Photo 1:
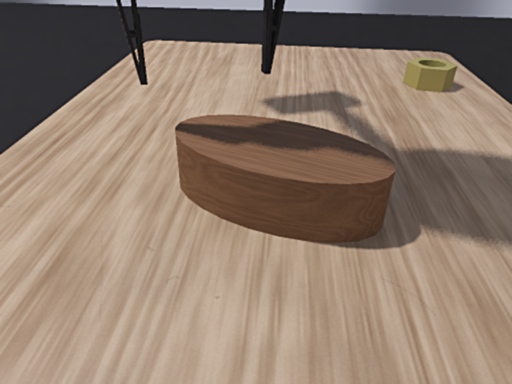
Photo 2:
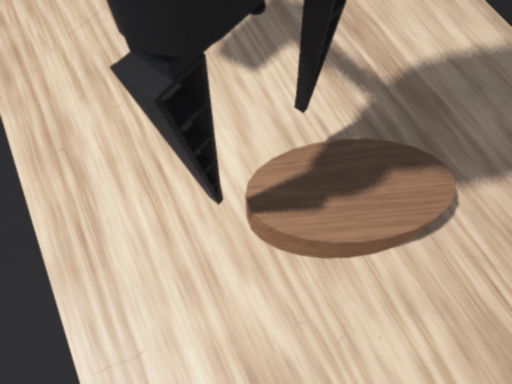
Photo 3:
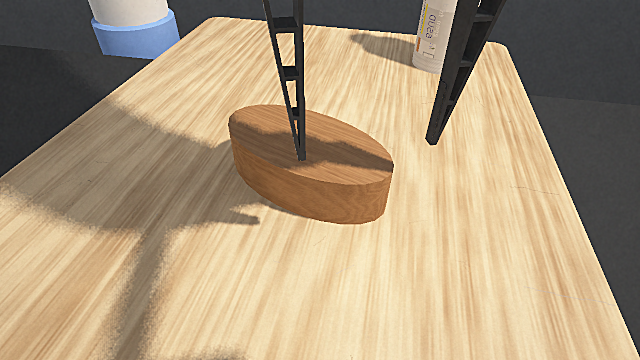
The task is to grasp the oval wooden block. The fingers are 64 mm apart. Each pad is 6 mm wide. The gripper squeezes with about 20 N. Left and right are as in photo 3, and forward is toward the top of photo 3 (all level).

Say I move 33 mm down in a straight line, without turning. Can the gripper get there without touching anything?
Yes
